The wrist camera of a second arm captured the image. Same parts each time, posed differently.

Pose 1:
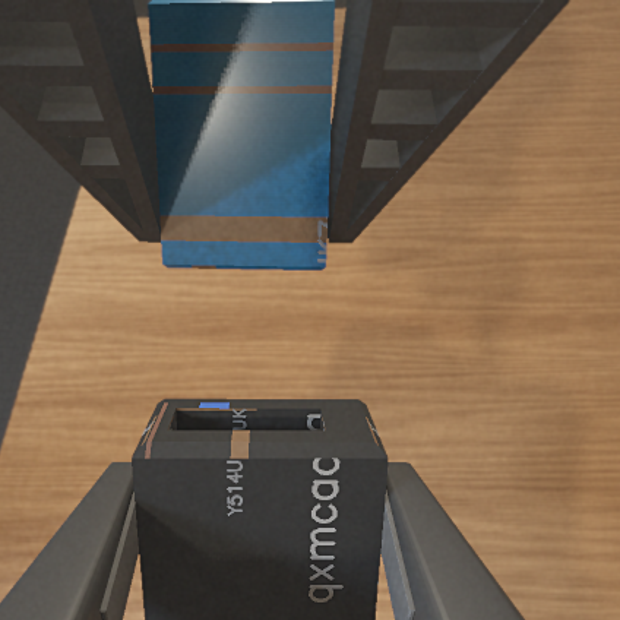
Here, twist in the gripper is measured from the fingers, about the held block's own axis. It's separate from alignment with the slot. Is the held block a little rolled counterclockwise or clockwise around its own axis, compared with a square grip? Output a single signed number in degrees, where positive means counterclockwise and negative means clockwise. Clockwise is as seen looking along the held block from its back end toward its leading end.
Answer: -5
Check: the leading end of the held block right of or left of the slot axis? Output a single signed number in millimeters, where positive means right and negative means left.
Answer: +0.1

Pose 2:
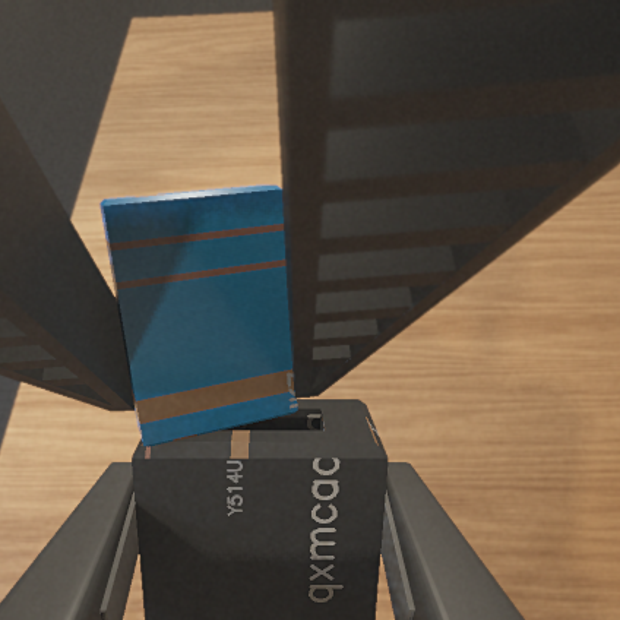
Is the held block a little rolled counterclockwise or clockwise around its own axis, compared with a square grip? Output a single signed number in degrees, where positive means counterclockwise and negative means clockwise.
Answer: +20
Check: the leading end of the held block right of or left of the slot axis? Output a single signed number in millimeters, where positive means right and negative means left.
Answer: -5.5

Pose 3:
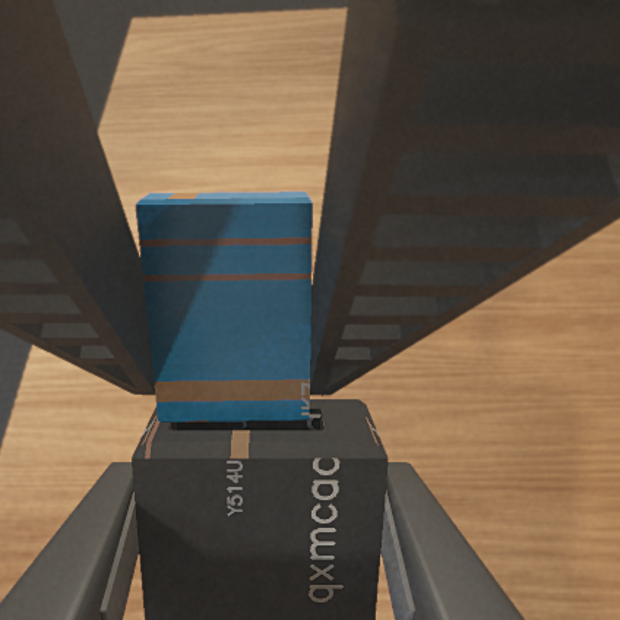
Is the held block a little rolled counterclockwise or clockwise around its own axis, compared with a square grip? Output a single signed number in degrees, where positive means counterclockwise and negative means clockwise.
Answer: 0
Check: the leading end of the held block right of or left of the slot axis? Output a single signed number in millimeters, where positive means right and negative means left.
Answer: -2.3

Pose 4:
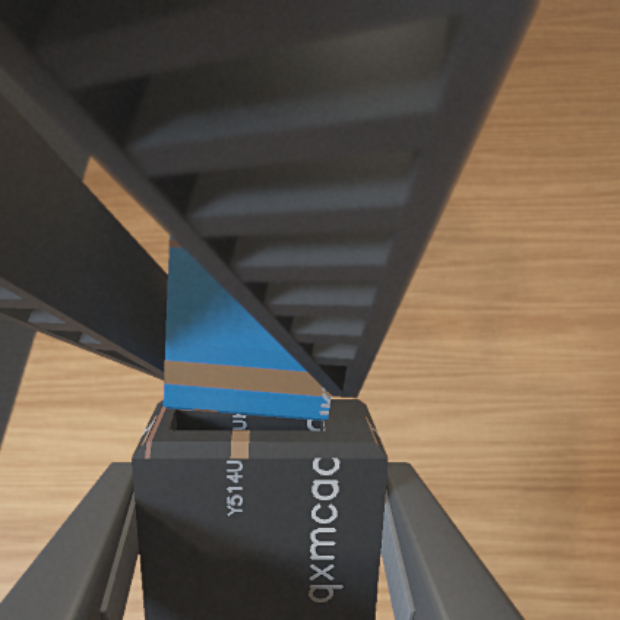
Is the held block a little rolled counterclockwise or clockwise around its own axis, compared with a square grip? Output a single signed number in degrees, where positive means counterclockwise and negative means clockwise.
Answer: +26
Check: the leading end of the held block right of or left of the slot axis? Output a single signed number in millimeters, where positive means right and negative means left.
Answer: -0.2

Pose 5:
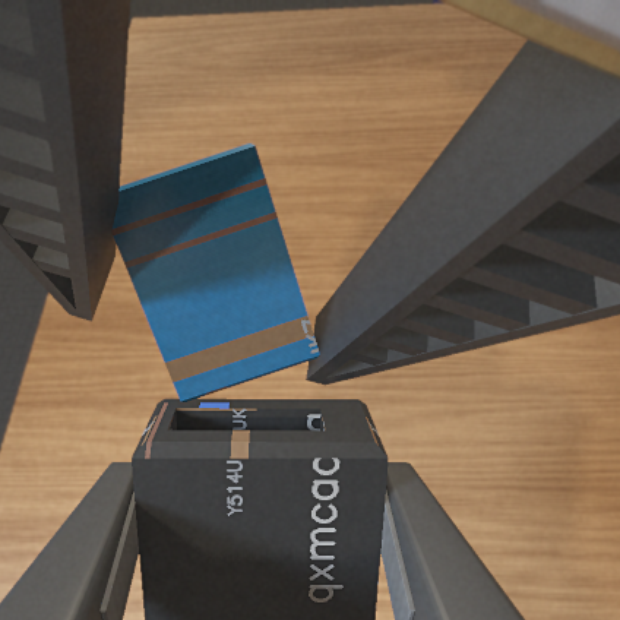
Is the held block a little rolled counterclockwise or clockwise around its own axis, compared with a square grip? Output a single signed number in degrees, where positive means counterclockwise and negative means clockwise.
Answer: -1
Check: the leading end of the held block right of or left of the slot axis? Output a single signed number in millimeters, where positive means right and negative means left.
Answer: +0.6

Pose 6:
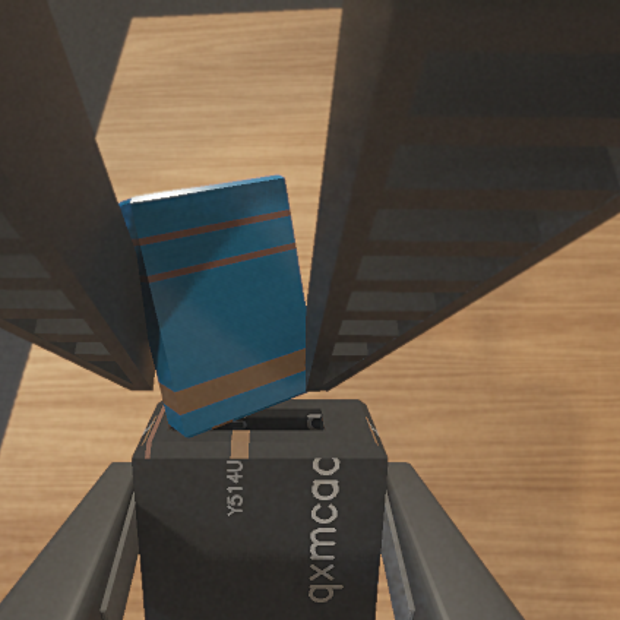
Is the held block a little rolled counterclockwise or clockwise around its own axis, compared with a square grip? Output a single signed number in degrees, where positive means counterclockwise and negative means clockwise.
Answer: +30
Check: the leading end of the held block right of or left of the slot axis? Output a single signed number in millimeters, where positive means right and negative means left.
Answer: -0.2

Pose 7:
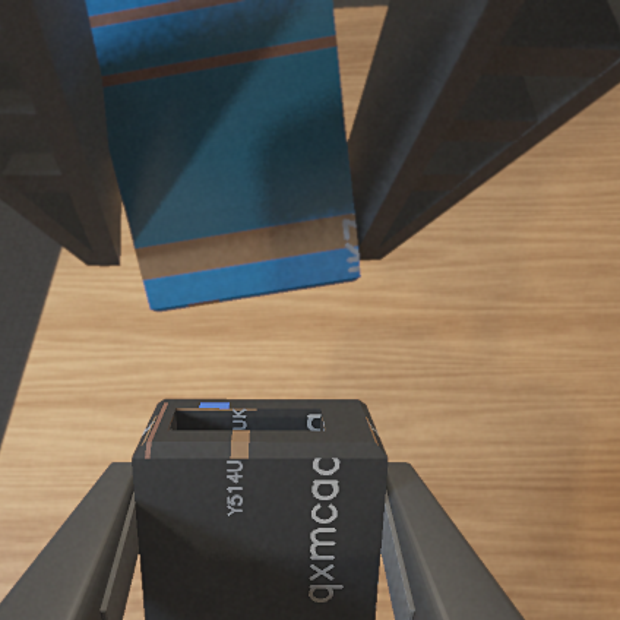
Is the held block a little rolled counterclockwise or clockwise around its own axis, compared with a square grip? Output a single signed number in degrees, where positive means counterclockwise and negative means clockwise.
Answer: -7
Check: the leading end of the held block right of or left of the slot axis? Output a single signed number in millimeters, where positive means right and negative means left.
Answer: +1.5

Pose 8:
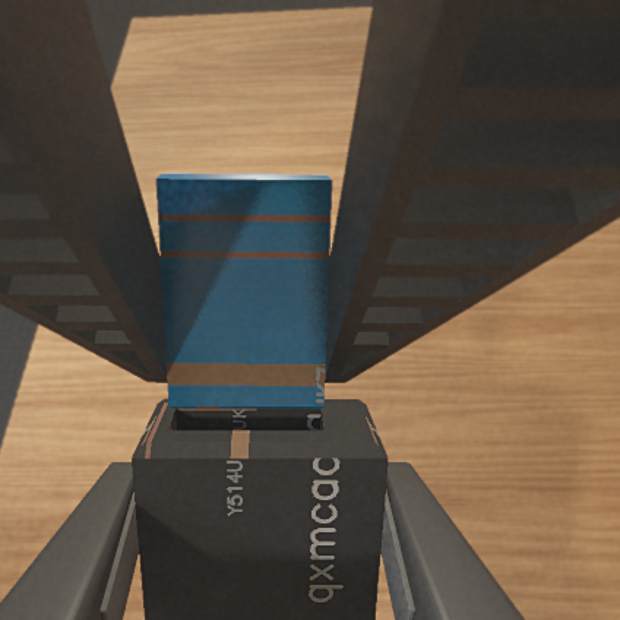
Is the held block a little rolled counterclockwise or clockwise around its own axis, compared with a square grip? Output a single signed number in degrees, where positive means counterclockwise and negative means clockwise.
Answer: 0
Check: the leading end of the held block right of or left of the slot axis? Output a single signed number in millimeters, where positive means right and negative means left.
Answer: 0.0
